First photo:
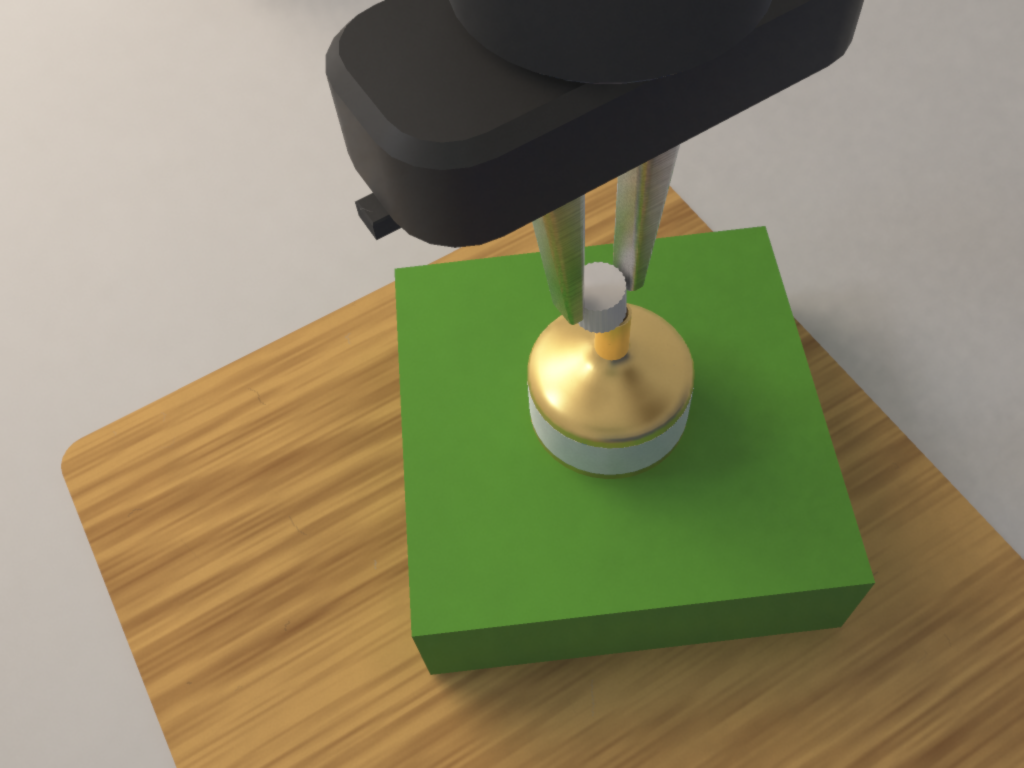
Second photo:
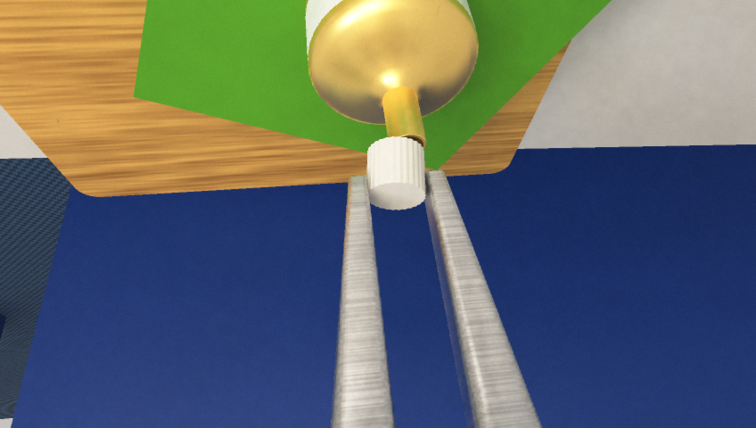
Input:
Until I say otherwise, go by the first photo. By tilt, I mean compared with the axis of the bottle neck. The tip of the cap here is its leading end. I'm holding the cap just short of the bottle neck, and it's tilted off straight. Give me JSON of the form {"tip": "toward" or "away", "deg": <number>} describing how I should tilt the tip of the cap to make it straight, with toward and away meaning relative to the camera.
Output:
{"tip": "toward", "deg": 7}

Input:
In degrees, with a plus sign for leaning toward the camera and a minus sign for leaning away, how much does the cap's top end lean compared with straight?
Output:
+7°

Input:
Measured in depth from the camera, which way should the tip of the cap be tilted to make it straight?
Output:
Toward the camera

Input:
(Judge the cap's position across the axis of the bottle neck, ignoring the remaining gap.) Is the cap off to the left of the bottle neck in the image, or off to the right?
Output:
It's off to the left.

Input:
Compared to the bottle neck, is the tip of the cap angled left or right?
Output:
Right.

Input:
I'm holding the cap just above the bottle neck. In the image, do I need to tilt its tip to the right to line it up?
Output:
No

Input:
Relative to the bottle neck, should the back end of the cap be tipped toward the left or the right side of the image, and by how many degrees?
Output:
Toward the right side, 3 degrees

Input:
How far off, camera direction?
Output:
1.4 mm too close to the camera.
